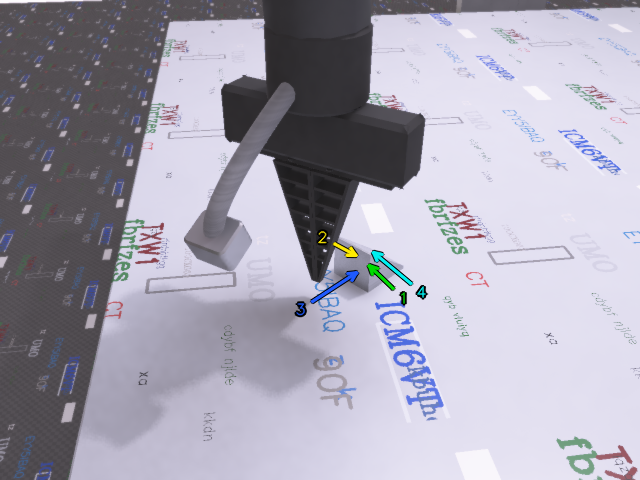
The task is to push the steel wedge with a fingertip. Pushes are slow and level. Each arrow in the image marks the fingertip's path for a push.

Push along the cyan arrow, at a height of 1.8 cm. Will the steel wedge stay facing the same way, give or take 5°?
No
